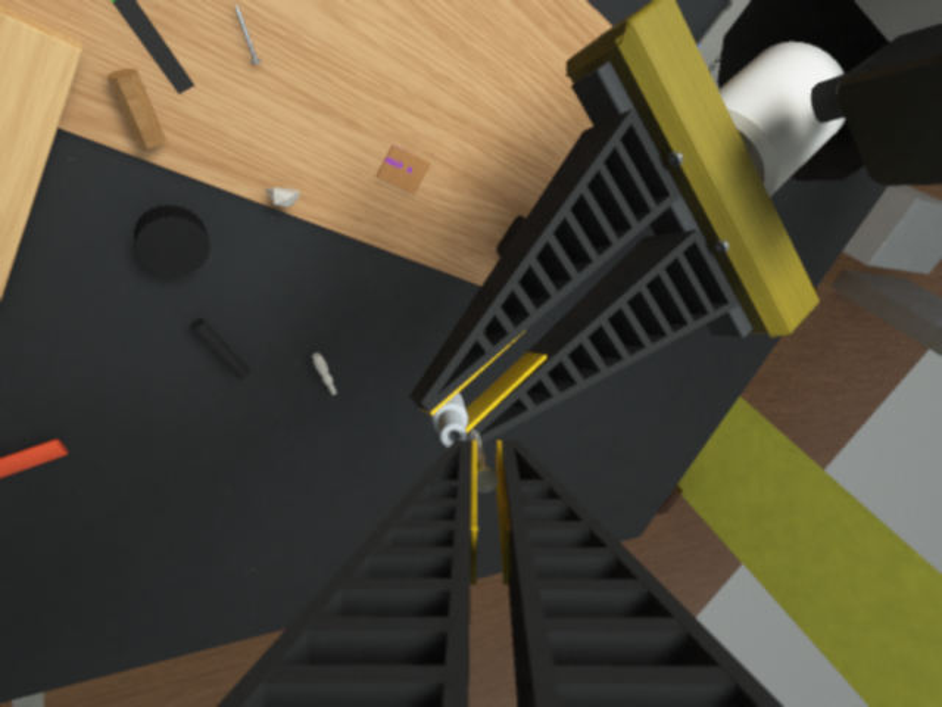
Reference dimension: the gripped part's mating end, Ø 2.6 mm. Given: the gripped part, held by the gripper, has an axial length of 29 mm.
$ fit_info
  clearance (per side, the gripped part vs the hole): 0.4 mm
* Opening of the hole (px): [453, 437]
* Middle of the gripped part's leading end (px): [472, 429]
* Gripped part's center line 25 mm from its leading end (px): [483, 472]
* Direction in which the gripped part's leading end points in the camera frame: [-0.11, -0.27, 0.96]
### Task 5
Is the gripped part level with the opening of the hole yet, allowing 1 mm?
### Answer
Yes
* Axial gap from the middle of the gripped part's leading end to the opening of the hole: 0.2 mm
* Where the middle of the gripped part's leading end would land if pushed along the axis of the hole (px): [472, 429]
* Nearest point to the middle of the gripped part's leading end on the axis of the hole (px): [453, 437]
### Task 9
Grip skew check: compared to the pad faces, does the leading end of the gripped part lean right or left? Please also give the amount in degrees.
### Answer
Left, 6.1°
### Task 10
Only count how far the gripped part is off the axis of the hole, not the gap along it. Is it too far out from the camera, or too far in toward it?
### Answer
Too far in toward the camera, 0.8 mm.
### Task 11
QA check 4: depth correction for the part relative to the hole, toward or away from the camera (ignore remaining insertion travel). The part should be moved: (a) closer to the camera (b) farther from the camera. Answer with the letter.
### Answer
b
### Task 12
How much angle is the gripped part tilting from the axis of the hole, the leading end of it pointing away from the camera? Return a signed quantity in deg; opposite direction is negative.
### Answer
1.7
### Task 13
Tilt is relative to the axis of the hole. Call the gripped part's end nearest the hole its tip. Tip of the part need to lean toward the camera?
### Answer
Yes
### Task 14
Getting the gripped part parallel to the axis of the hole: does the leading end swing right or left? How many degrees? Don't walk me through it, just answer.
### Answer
Left, 0.9°
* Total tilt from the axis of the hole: 1.9°
